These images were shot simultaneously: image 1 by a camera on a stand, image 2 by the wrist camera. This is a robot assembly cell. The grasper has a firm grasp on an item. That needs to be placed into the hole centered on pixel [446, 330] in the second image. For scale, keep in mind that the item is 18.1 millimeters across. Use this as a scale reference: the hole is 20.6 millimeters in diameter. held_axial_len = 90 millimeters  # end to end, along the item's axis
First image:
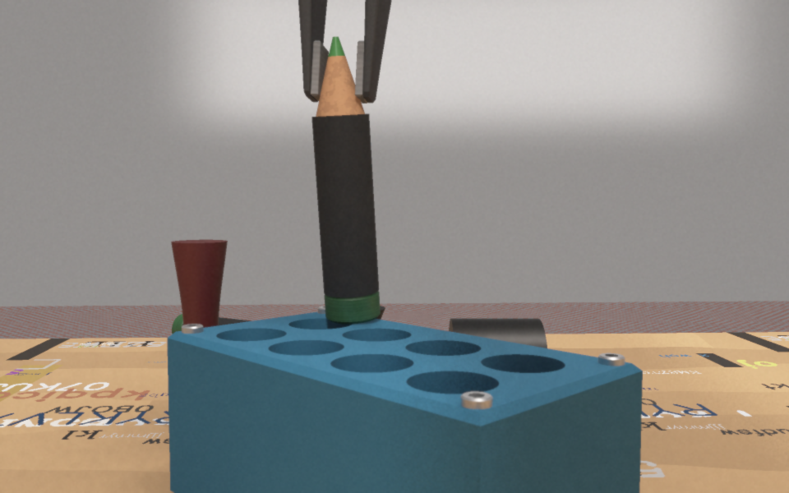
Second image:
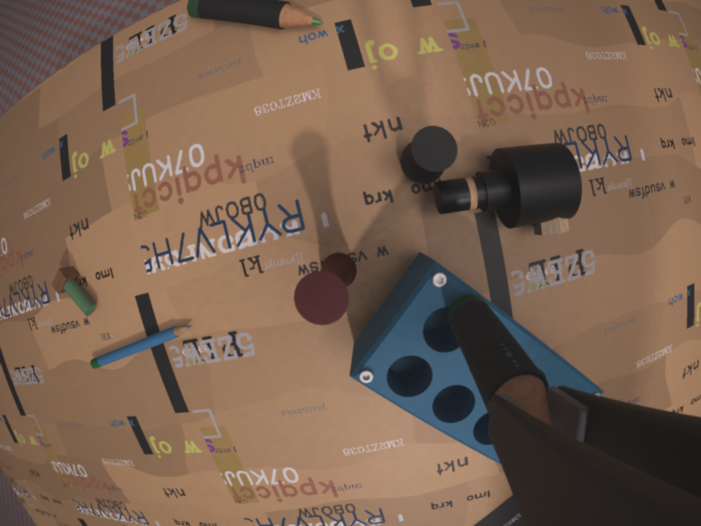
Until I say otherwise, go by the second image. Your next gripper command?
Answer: Swing the item's tail end 7° toward the top of the picture, pivoting on its leading end. Move the item 8.8 mm to the left and 7.6 mm toward the bottom of the picture. Then guide it straight in.
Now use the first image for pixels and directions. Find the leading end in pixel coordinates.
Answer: [353, 317]
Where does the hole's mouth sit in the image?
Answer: [320, 323]
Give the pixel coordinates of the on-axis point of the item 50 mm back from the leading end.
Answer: [343, 165]
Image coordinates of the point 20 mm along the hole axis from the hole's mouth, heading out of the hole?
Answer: [320, 261]
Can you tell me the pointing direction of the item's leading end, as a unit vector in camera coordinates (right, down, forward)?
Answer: [0.05, 0.98, 0.18]
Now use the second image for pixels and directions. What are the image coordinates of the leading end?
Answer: [467, 313]
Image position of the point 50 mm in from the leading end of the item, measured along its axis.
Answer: [502, 371]
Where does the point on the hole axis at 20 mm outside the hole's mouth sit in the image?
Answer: [456, 345]
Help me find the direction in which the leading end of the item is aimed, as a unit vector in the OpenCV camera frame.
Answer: [0.08, -0.22, 0.97]
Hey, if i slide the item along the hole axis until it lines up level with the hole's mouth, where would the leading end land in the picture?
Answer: [467, 312]
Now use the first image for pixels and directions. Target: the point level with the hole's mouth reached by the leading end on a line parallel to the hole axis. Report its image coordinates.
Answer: [353, 320]
